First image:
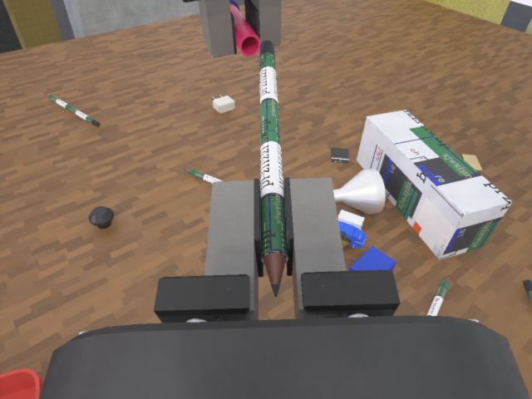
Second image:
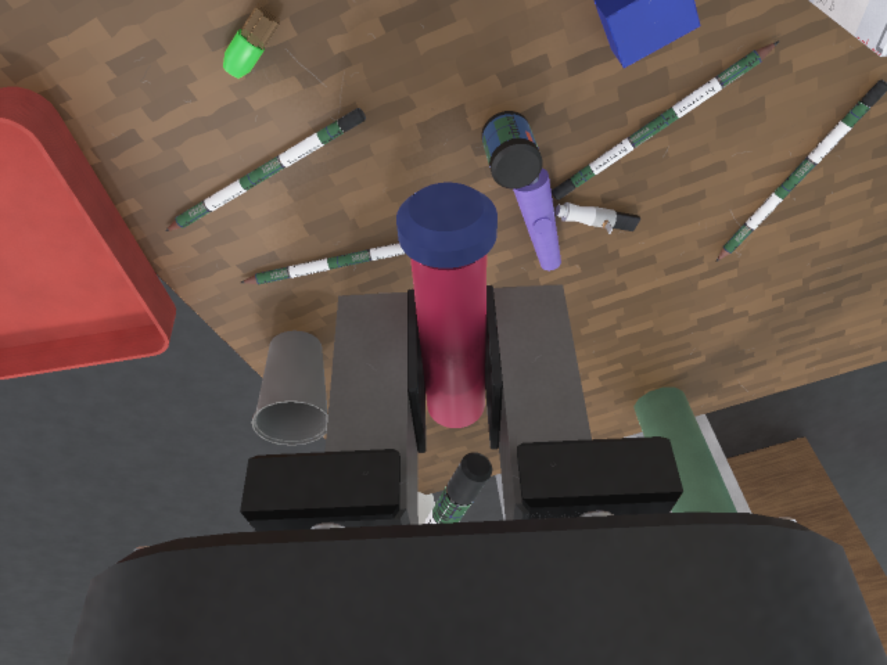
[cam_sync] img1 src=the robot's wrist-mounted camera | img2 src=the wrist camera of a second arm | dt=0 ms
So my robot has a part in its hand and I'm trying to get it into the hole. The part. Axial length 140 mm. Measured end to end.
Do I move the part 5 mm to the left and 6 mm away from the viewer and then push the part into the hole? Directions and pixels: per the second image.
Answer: No. Swing the part's back end 17.5 degrees to the right, pivoting on its leading end. Then make that move, and push it straight in.
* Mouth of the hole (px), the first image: (250, 45)
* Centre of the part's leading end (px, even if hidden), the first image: (267, 46)
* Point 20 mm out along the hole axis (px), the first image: (261, 62)
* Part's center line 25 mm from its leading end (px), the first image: (267, 71)
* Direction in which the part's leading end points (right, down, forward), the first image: [-0.01, -0.73, 0.68]
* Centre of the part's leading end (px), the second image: (478, 464)
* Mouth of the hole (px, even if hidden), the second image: (455, 403)
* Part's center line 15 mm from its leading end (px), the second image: (459, 493)
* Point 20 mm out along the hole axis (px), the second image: (458, 449)
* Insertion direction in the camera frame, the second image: [-0.04, -0.64, -0.77]
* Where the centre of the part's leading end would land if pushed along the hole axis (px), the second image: (478, 426)
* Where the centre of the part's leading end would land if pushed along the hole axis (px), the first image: (257, 33)
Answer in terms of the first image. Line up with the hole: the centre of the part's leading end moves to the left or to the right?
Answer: Left
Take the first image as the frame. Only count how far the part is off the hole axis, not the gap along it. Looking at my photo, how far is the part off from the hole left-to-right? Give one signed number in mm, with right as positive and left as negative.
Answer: +4 mm
